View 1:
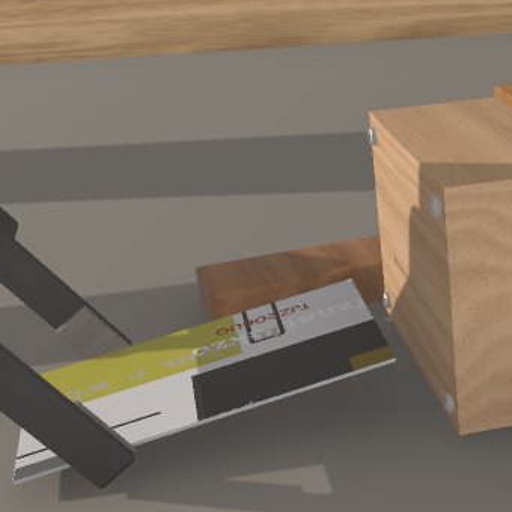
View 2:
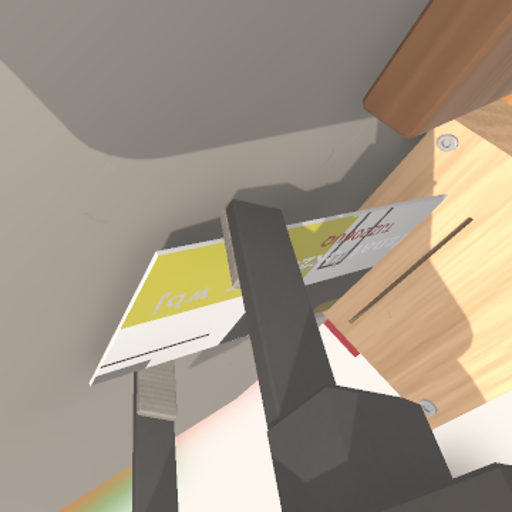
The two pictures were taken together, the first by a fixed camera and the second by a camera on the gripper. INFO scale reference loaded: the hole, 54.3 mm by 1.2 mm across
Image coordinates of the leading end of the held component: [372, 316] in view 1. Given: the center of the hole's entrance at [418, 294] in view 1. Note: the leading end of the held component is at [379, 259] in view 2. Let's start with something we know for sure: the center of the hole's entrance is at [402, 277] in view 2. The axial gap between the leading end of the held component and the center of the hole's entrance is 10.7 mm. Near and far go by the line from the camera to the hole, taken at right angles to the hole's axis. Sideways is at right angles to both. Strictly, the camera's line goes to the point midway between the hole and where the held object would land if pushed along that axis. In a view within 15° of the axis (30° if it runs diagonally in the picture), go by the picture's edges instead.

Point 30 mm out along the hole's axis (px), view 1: [295, 313]
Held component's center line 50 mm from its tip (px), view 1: [173, 378]
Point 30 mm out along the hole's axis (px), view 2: [348, 312]
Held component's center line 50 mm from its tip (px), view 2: [246, 295]
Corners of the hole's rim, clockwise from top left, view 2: [350, 319], [466, 219], [470, 222], [353, 322]
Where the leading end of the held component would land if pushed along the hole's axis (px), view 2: [397, 248]
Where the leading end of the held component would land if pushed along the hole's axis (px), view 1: [414, 309]

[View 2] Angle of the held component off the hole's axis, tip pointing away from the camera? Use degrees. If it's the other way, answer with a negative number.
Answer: -2

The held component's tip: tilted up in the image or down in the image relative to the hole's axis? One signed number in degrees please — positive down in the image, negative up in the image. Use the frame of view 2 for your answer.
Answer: 9

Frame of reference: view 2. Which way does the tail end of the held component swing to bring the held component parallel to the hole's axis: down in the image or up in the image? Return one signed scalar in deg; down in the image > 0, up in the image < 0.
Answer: 9
